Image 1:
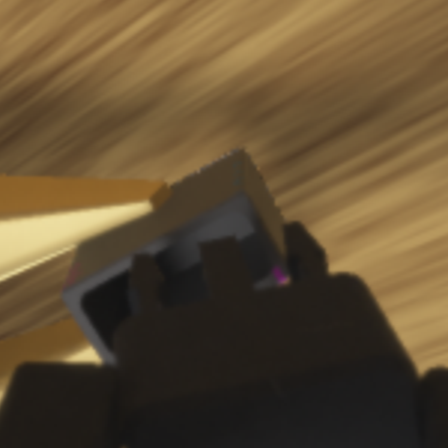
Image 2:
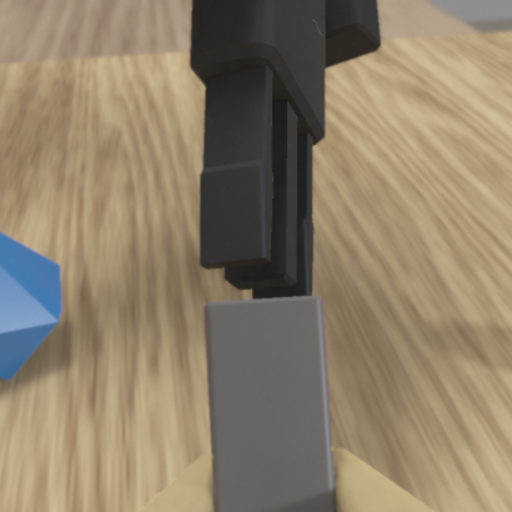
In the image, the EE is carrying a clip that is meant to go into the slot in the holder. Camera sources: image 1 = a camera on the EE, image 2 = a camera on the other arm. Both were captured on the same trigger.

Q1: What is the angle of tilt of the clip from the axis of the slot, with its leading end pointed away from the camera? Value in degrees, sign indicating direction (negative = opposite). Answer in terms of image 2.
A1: -4.4

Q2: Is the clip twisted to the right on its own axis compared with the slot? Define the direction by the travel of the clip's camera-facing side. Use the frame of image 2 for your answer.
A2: No

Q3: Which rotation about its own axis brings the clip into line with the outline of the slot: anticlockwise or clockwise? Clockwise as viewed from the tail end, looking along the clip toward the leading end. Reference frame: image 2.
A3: Anticlockwise

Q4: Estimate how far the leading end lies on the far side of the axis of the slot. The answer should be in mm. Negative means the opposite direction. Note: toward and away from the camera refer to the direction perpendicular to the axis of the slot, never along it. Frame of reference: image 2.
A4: 6.3

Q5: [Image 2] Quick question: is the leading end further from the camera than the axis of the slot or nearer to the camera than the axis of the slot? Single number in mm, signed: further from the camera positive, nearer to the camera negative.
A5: 6.3

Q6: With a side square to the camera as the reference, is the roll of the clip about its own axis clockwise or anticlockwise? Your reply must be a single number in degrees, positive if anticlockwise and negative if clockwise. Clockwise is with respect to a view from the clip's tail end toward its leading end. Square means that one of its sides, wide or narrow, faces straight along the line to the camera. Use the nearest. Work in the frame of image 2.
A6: -20.0

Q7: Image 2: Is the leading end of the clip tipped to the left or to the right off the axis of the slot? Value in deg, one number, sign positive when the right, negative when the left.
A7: -4.1

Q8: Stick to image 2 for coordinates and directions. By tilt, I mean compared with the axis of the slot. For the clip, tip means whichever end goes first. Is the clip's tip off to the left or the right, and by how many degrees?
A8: The left, 4.1°
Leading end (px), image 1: (222, 270)
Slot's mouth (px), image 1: (176, 284)
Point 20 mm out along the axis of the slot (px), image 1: (169, 341)
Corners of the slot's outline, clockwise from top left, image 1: (74, 297), (240, 206), (278, 271), (113, 360)
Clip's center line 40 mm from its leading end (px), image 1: (268, 412)
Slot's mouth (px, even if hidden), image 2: (264, 319)
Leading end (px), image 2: (260, 284)
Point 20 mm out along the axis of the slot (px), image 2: (253, 147)
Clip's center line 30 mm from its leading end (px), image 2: (263, 57)
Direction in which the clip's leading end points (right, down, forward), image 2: [-0.02, 0.99, -0.17]
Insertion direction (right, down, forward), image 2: [0.06, 0.99, -0.10]
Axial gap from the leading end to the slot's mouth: 5.3 mm
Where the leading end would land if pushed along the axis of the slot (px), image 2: (262, 328)
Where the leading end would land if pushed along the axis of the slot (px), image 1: (222, 257)

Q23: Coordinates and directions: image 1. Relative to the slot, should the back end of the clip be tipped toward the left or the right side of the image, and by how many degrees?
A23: Toward the left side, 5.9 degrees

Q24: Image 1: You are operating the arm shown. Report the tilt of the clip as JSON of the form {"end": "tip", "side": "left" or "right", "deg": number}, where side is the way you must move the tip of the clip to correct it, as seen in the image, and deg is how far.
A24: {"end": "tip", "side": "right", "deg": 5.9}
